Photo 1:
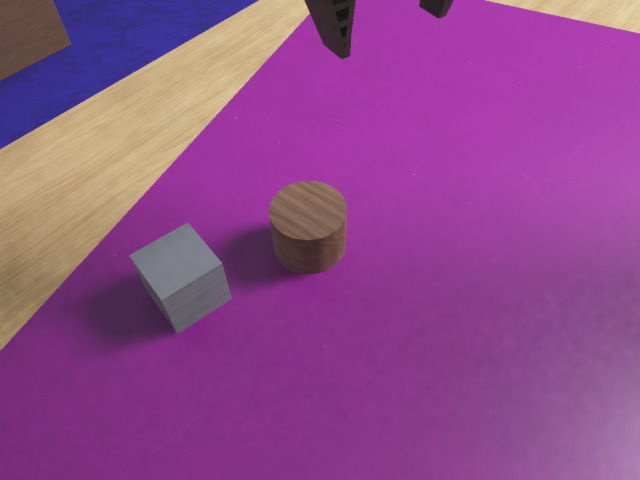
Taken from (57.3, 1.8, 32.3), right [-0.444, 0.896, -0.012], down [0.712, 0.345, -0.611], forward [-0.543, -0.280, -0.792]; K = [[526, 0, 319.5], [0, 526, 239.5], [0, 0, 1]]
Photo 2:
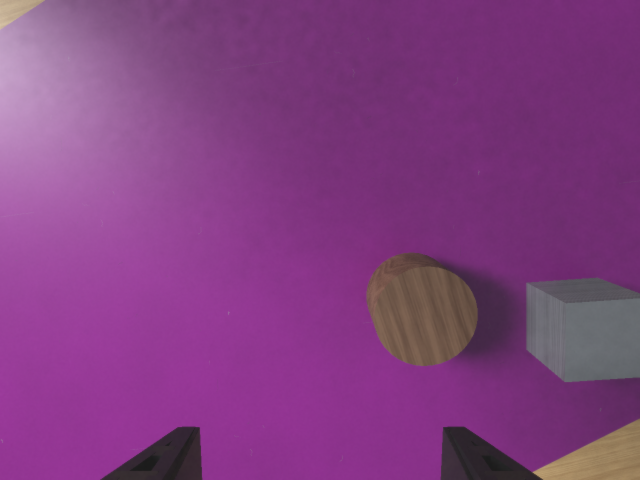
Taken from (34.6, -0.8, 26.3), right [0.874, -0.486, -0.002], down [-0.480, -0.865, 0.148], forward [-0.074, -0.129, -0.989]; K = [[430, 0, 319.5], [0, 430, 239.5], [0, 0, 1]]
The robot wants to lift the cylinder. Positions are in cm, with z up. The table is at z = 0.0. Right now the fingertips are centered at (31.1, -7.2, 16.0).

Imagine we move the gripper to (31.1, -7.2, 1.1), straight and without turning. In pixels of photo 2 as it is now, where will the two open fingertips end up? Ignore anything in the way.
(268, 297) and (373, 297)

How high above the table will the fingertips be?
1.1 cm

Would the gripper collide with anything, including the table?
Yes
